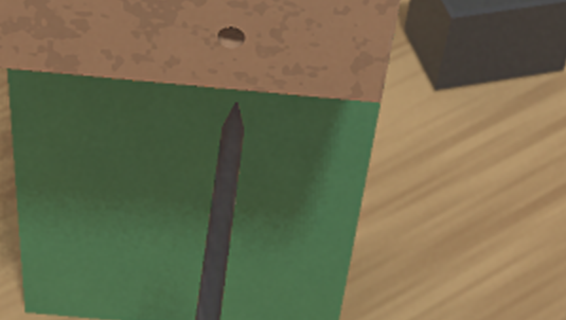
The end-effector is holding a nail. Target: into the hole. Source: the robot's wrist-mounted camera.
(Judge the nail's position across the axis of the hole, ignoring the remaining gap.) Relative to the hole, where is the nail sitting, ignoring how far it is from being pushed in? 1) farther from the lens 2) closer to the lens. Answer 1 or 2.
1

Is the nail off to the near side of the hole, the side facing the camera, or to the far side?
far

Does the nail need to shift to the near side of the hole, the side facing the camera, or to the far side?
near

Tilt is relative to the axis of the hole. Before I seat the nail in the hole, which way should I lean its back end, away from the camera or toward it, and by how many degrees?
Toward the camera, by 5 degrees.

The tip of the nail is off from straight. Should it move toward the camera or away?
away

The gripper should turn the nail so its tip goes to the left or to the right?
So the tip goes to the left.

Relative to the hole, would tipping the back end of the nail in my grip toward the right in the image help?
Yes

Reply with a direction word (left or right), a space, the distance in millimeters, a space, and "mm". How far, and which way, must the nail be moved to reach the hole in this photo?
left 1.1 mm
